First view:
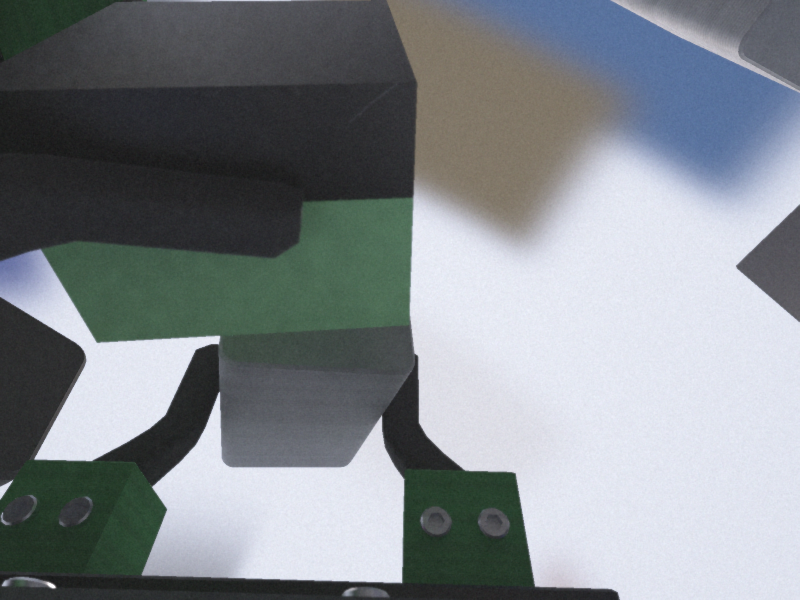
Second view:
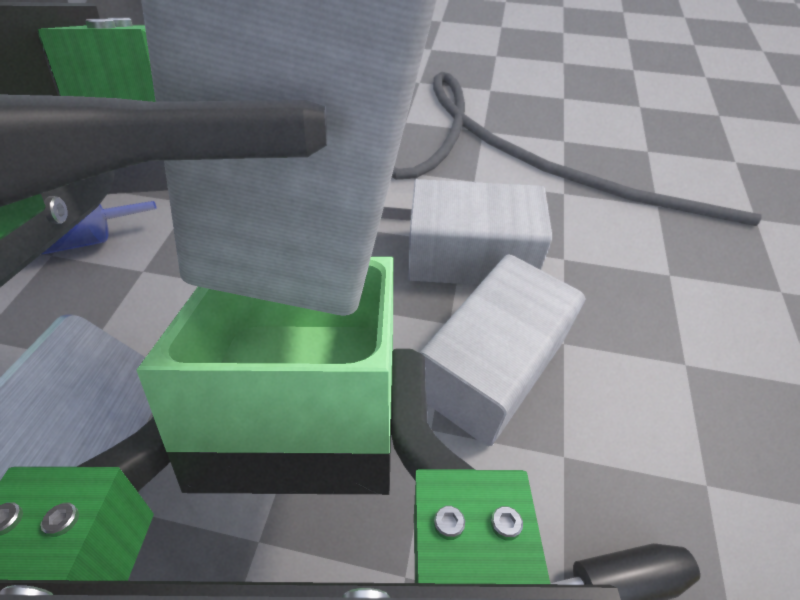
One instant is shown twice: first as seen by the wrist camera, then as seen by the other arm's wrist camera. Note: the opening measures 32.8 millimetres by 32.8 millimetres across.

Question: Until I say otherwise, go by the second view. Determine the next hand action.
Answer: Tilt the held piece's back end 9° to the left and 18° further from the camera, pivoting on its leading end. Shift the held piece 6.5 mm nearer to the camera. Then slide it straight in.
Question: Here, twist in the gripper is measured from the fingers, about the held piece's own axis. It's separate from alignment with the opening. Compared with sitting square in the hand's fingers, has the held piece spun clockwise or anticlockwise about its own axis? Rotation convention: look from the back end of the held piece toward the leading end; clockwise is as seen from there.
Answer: Clockwise
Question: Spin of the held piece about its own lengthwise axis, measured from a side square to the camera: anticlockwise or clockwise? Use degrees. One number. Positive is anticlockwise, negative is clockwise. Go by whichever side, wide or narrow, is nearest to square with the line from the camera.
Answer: -10
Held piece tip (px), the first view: x=323, y=288
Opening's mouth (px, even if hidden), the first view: x=274, y=247
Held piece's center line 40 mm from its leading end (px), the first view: x=295, y=391
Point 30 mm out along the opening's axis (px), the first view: x=299, y=375
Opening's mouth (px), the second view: x=287, y=301
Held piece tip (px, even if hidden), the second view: x=287, y=245
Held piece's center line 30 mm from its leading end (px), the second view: x=301, y=82
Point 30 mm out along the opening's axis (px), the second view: x=263, y=128
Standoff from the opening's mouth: 8.0 mm
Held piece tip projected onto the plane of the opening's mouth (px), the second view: x=292, y=283
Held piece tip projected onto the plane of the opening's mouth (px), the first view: x=318, y=247
